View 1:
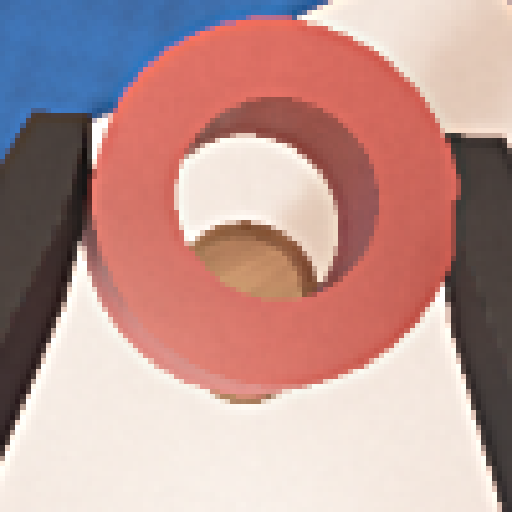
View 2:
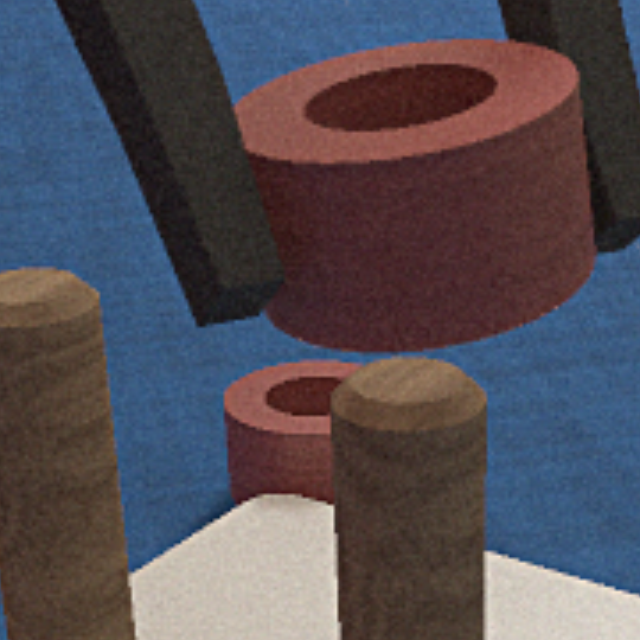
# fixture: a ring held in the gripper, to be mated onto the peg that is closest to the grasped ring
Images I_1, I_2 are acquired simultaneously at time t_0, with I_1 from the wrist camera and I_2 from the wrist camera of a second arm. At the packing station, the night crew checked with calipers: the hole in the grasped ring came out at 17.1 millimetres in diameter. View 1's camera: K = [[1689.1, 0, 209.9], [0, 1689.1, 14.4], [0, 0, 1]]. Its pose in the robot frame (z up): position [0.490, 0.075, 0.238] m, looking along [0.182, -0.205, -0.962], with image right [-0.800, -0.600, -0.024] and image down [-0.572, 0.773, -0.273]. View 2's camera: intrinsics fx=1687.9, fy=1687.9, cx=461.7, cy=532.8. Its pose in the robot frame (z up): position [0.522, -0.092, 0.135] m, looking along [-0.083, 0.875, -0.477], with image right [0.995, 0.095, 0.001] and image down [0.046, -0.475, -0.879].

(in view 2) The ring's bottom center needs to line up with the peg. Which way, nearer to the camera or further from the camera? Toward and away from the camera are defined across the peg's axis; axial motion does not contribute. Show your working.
Bottom at (428, 277), peg at (408, 379)
Gap along the axis ≈ 12.2 mm
Pushed straight on, it lands at (429, 398)
Its miss has a component of 19.2 px nearer to the camera
Scale that way ≈ 4.15 px/mm
Offset = 19.2 / 4.15 = 4.6 mm
=> further
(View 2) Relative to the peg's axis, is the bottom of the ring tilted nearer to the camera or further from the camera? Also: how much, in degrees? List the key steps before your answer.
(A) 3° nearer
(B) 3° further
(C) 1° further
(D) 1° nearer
If it were straight, the ring would be seen about 70° from end-on
It's seen about 67° from end-on
Its rear end leans 70 - 67 = 3° nearer to the camera, so its bottom points further from the camera
=> B
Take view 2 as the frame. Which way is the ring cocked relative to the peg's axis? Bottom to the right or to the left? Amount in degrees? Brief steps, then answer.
Bottom at (428, 277)
10 mm back along its center line: (412, 174)
If it were straight, that would be at (427, 171)
The difference has a component of 15.0 px to the left
At about 11.21 px/mm, that's 15.0 / 11.21 = 1.3 mm
Its rear end leans asin(1.3 / 10) = 7° that way, so its bottom points to the right
=> right, 7°
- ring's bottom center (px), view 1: (248, 226)
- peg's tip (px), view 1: (243, 295)
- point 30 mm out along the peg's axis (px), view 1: (241, 254)
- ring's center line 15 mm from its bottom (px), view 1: (274, 201)
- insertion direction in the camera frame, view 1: [0.02, 0.27, 0.96]
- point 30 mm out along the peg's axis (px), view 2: (403, 70)
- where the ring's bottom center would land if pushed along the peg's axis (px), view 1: (248, 244)
